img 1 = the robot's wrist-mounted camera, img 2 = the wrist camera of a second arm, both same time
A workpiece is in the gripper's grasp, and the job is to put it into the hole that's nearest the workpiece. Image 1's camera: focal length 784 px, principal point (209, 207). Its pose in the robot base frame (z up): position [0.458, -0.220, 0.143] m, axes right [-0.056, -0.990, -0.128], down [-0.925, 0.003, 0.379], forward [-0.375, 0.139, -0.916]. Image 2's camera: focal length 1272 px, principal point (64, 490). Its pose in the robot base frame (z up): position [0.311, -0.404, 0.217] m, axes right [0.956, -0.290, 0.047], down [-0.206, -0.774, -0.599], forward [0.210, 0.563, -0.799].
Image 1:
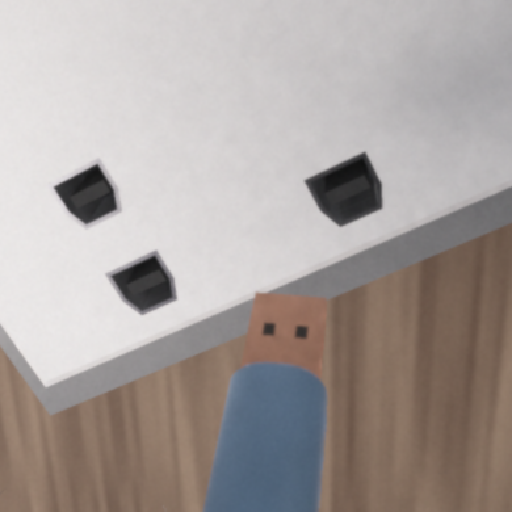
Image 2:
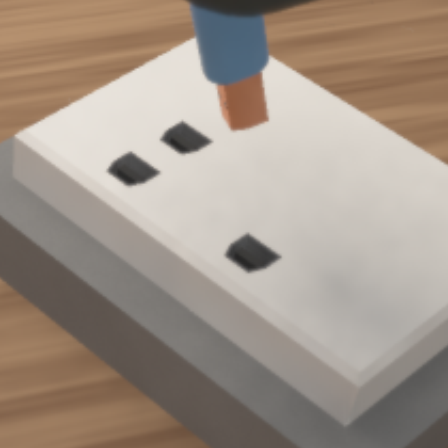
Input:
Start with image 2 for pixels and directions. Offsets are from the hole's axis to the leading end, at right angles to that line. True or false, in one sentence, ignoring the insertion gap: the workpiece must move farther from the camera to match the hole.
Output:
False, it must not move farther from the camera.
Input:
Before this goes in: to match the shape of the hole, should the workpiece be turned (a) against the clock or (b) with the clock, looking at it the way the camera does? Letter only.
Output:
a
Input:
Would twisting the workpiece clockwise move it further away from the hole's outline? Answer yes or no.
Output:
Yes
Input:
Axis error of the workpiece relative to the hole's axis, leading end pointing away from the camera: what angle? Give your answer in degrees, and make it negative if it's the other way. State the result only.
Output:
4.0
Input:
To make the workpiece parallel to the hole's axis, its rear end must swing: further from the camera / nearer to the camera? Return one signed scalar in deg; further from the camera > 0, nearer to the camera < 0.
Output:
4.0
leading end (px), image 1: (291, 315)
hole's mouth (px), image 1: (347, 192)
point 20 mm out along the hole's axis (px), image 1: (353, 250)
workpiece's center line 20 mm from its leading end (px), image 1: (269, 466)
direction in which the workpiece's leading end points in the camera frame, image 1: [0.19, -0.62, 0.76]
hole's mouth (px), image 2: (250, 254)
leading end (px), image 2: (244, 117)
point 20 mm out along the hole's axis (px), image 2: (266, 179)
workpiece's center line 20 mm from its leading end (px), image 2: (229, 29)
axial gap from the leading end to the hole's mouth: 30.1 mm
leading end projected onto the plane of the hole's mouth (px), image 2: (221, 234)
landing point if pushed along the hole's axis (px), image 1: (297, 215)
